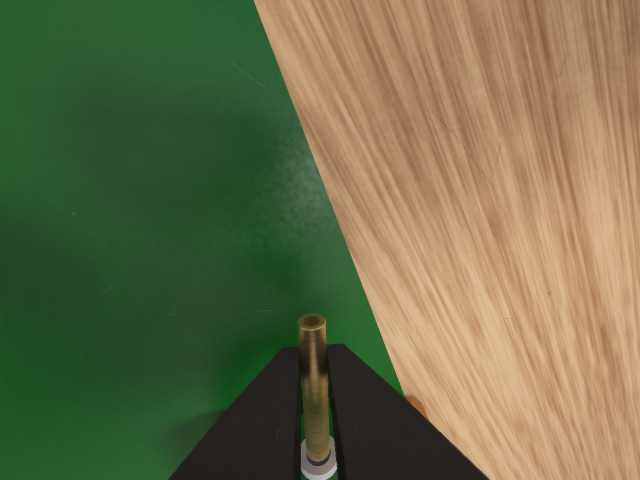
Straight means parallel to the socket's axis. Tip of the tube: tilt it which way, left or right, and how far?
3° to the right
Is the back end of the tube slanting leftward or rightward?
It slants rightward.
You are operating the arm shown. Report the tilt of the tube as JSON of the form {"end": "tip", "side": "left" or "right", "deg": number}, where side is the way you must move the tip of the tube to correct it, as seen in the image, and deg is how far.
{"end": "tip", "side": "right", "deg": 3}
